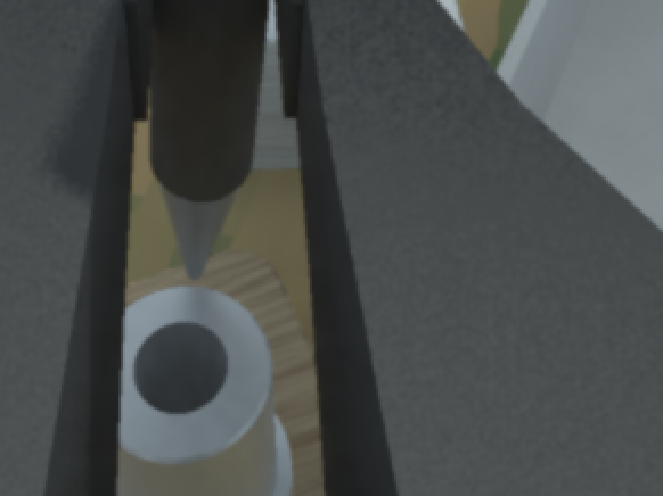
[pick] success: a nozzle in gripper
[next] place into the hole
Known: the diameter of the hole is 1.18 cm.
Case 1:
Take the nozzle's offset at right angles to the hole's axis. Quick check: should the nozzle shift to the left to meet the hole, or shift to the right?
It should shift to the left.

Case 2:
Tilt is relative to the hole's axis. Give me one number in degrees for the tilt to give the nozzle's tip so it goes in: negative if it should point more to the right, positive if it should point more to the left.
-5°

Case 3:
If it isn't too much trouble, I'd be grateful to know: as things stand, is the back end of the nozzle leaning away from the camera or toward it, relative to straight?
Toward

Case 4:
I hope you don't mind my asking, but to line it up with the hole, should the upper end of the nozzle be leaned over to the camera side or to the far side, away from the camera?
Far side

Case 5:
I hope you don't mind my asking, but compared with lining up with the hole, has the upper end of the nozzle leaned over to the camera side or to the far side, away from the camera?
Camera side

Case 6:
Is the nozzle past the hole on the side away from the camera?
Yes

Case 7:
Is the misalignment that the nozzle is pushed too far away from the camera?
Yes

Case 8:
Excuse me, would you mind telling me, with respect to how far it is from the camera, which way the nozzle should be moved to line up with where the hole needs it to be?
Nearer the camera
